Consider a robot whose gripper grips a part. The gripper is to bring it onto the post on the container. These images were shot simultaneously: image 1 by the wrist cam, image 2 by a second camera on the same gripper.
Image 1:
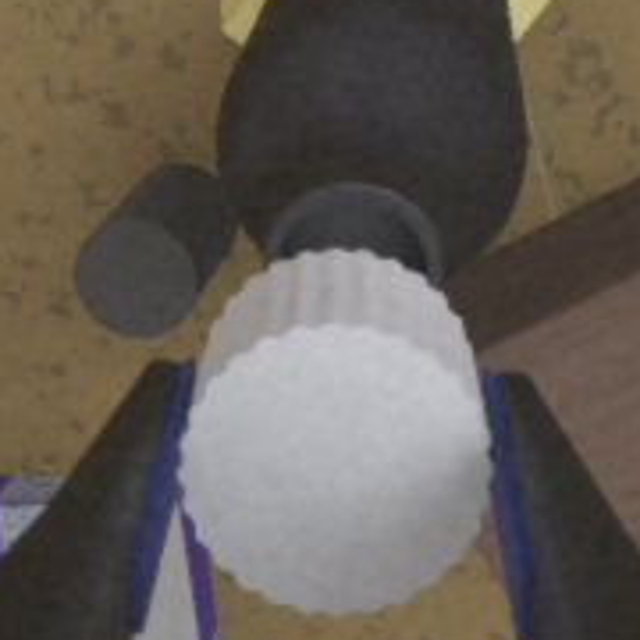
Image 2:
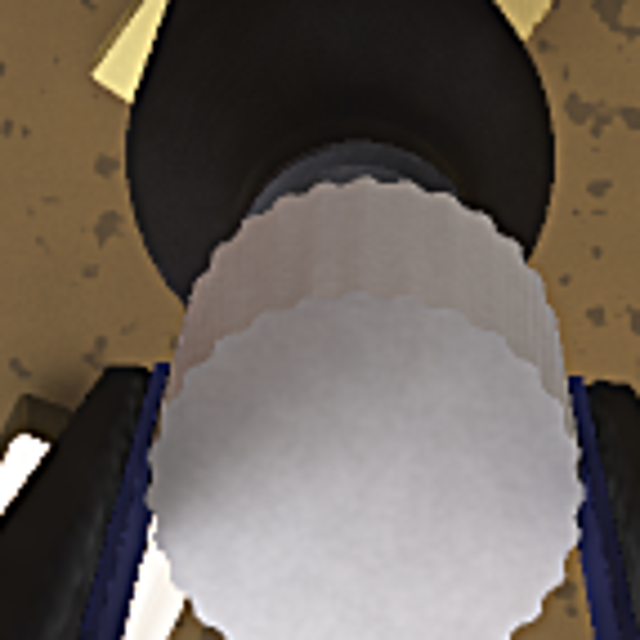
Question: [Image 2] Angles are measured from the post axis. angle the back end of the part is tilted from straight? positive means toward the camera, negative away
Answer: -6°

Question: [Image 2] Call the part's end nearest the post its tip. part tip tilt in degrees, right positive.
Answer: 5

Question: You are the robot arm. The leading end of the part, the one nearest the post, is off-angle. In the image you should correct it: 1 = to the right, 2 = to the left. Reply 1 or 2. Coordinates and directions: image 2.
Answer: 2

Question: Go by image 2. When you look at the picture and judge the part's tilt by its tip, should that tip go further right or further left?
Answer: The tip should go further left.
